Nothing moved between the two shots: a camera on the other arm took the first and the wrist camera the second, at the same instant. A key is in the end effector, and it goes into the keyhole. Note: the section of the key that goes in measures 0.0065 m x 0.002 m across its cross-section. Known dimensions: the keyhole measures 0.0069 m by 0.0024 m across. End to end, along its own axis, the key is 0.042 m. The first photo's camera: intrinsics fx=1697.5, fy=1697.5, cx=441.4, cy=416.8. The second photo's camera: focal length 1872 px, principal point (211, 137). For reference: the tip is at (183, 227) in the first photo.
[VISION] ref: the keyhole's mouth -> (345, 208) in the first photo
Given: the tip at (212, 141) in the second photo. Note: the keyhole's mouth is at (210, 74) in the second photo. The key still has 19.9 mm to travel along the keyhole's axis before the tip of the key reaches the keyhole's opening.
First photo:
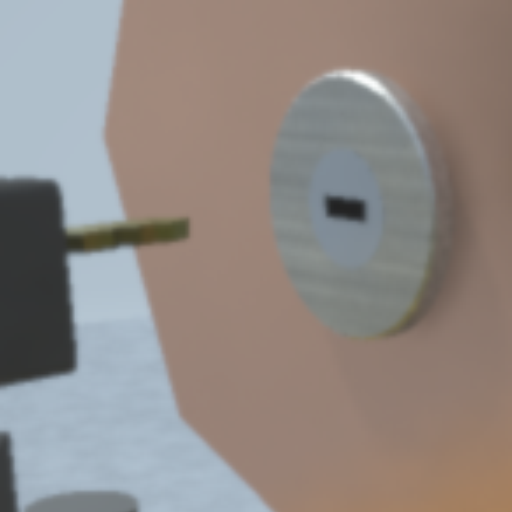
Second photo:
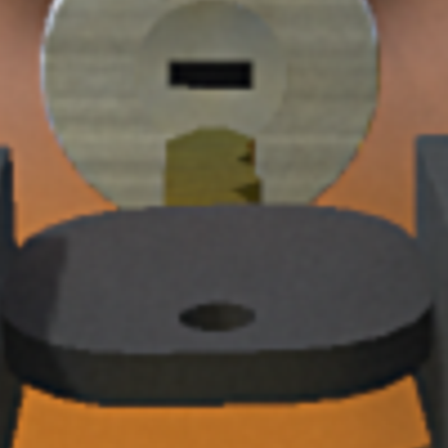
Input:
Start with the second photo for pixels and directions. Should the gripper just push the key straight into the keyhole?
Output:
Not yet. Roll the key 2° clockwise, as seen from its back end. Then slide it straight in.
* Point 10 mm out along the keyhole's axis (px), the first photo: (267, 218)
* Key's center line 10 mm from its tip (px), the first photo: (92, 238)
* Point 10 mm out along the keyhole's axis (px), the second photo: (211, 106)
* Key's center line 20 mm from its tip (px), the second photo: (215, 233)
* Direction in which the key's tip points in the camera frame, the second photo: [-0.01, -0.28, 0.96]
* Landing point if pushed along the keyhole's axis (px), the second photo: (210, 72)
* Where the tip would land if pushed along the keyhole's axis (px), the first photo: (345, 207)
